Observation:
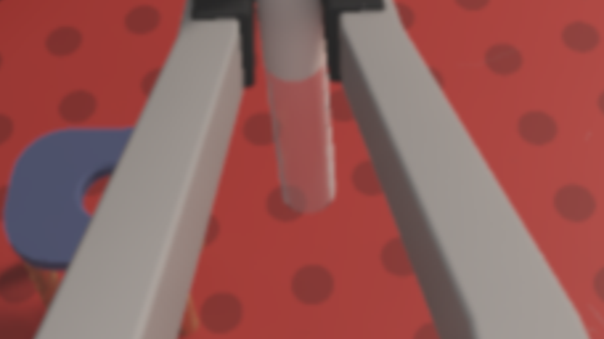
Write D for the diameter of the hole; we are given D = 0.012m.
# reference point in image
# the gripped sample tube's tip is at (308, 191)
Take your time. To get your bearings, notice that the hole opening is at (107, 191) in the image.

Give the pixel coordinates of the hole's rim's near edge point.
(112, 216)
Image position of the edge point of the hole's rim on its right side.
(136, 183)
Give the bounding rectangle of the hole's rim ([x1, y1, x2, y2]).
[79, 165, 136, 216]
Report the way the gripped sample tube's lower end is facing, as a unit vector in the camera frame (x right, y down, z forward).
[0.06, 0.66, 0.75]
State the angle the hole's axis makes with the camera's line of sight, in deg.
31°
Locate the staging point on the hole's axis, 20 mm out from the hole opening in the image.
(90, 141)
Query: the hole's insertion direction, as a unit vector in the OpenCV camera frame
[0.06, 0.66, 0.75]
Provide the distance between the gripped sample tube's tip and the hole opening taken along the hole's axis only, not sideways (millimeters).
2.3 mm
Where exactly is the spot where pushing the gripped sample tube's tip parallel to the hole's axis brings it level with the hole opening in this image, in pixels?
(309, 196)
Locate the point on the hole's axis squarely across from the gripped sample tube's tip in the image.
(106, 185)
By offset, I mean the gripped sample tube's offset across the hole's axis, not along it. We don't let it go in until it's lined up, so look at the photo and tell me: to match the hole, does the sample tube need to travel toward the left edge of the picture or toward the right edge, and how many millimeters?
Toward the left edge, 40.3 mm
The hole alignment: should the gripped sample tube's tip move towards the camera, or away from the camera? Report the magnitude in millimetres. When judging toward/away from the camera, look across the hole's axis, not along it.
Away, 13.0 mm
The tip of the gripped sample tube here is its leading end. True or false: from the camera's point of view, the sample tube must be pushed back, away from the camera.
True
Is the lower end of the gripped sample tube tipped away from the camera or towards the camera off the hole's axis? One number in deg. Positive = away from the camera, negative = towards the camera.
0
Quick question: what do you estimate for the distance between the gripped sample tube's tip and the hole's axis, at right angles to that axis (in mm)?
42.4 mm
